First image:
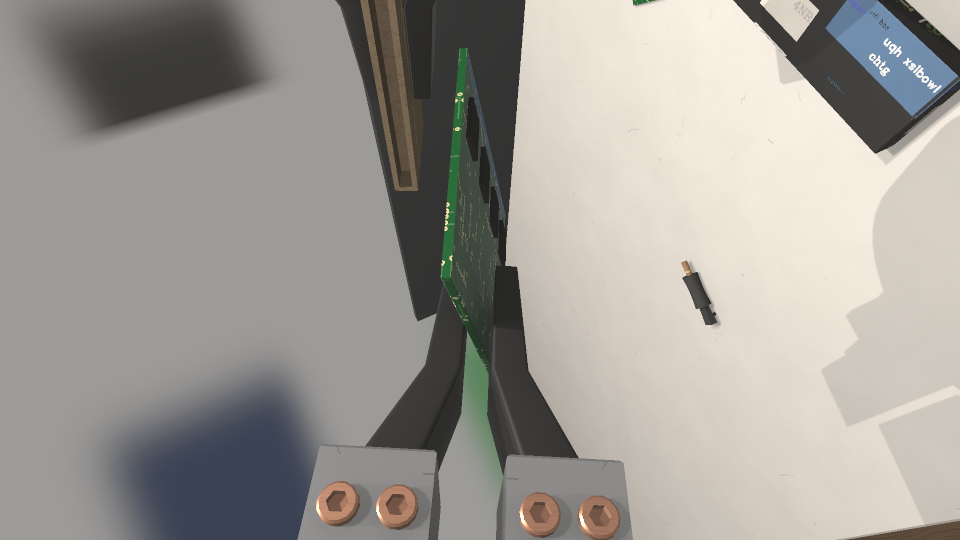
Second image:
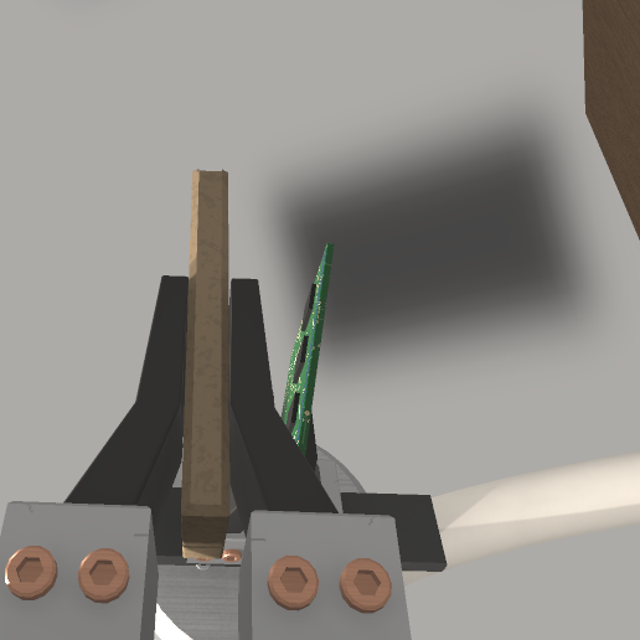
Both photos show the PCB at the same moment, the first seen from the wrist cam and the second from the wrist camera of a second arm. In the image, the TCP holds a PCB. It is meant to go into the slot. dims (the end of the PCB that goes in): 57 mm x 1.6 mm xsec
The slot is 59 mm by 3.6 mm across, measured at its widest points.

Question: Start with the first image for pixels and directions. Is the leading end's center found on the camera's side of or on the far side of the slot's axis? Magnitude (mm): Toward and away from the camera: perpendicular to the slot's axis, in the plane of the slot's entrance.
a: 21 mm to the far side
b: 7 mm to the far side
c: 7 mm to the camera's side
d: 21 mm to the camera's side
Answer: b
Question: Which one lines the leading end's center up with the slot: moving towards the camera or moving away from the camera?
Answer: Towards
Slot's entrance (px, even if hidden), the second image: (205, 385)
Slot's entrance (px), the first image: (393, 107)
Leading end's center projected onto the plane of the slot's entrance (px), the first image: (486, 137)
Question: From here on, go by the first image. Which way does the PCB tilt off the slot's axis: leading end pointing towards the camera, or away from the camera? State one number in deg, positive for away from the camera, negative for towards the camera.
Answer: -1
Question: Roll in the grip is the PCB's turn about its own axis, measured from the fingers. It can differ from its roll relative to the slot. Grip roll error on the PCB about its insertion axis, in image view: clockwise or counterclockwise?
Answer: counterclockwise
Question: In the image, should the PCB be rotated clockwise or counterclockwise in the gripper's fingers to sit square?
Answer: clockwise
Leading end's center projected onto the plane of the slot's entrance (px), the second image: (317, 346)
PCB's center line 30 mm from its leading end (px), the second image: (291, 414)
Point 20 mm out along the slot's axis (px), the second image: (203, 427)
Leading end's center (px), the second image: (315, 354)
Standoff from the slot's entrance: 3 mm
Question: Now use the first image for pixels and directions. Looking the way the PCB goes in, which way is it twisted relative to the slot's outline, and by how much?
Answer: Counterclockwise, 11°
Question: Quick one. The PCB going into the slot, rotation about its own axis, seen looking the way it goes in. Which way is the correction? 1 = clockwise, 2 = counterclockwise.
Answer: 1
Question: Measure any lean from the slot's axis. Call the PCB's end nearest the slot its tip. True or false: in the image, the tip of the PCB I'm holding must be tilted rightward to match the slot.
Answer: False
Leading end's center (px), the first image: (486, 146)
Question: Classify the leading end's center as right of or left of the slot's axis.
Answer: Right
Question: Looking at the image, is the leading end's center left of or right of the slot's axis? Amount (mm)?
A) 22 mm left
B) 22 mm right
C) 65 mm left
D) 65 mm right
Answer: B
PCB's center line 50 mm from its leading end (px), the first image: (478, 338)
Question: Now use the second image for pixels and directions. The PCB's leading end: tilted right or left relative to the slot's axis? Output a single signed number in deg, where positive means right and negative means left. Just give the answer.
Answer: +2
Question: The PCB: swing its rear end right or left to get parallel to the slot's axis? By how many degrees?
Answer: Right, 2 degrees
